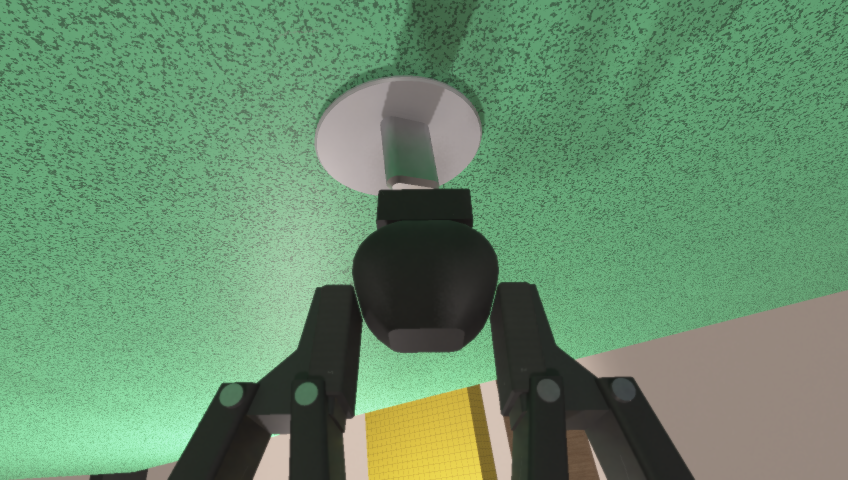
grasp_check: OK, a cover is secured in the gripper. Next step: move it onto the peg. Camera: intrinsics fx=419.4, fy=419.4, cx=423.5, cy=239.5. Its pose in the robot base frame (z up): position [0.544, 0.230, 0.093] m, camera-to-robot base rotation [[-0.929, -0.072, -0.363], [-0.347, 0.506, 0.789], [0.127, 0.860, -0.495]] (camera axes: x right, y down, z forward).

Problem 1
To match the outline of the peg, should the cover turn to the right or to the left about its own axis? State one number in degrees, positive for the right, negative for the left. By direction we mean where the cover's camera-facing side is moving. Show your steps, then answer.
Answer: Across its leading end, its midline runs from (380, 206) to (468, 204)
Matched to the peg, that would run from (382, 194) to (464, 215)
So it's rolled about 23° to the left
Final answer: 23
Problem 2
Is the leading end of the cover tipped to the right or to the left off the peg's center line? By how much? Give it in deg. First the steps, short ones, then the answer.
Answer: Leading end at (424, 205)
30 mm back along its center line: (425, 289)
If it were straight, that would be at (438, 295)
The difference has a component of 11.7 px to the left
At about 3.71 px/mm, that's 11.7 / 3.71 = 3.2 mm
Its back end leans asin(3.2 / 30) = 6° that way, so its leading end points to the right
Final answer: right, 6 degrees
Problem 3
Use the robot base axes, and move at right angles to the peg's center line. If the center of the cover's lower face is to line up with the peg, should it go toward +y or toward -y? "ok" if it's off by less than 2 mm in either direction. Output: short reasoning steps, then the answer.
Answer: Move to the right ≈ -2.7 mm, along [-0.91, -0.42, 0.00]
Move away from the viewer ≈ 20.5 mm, along [-0.42, 0.91, 0.00]
y: -2.7 × -0.42 + 20.5 × 0.91 = 19.8 mm
Final answer: +y
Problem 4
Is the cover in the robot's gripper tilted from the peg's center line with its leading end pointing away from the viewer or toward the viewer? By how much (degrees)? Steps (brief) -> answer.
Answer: Leading end at (424, 205)
30 mm back along its center line: (425, 289)
If it were straight, that would be at (438, 295)
The difference has a component of 5.8 px toward the viewer
At about 1.43 px/mm, that's 5.8 / 1.43 = 4.1 mm
Its back end leans asin(4.1 / 30) = 8° that way, so its leading end points away from the viewer
Final answer: away, 8 degrees
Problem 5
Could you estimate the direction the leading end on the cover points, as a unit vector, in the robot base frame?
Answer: [-0.15, 0.08, -0.99]
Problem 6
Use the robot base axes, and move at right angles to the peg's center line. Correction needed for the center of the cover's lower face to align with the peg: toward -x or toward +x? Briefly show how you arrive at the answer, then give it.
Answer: Move to the right ≈ -2.7 mm, along [-0.91, -0.42, 0.00]
Move away from the viewer ≈ 20.5 mm, along [-0.42, 0.91, 0.00]
x: -2.7 × -0.91 + 20.5 × -0.42 = -6.2 mm
Final answer: -x
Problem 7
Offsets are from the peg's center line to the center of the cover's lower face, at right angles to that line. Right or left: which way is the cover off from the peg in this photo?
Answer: It's off to the right.
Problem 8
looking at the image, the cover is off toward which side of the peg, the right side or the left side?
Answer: the right side
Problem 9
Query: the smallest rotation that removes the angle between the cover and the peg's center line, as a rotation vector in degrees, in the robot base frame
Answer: [-5, -9, 0]
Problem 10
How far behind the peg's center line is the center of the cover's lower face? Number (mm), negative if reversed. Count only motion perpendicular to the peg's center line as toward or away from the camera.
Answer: -20.5
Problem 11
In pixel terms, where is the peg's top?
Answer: (413, 189)
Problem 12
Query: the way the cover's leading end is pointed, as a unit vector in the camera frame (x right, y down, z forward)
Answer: [-0.01, -0.80, 0.61]
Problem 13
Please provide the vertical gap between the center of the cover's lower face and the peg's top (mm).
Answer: 21.9 mm
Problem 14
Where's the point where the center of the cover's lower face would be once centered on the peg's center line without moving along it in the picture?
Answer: (421, 239)
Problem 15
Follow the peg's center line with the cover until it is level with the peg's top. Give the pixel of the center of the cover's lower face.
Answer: (416, 151)
